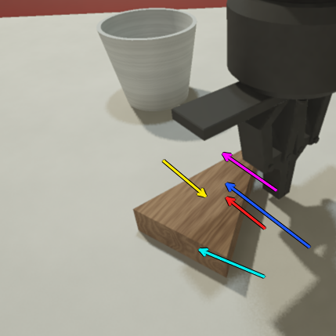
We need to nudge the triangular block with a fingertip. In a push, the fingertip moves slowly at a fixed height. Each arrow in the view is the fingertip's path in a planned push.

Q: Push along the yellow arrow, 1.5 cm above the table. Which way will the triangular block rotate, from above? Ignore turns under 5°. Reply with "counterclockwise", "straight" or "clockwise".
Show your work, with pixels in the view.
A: The push goes from (163, 161) to (204, 195).
In the view, it goes mostly right.
The center of mass is at (211, 205). Projected to the push's height, it's at (210, 199).
The push's line passes through the center of mass.
Pushing right, through the center of mass, slides it with almost no turn.
Answer: straight
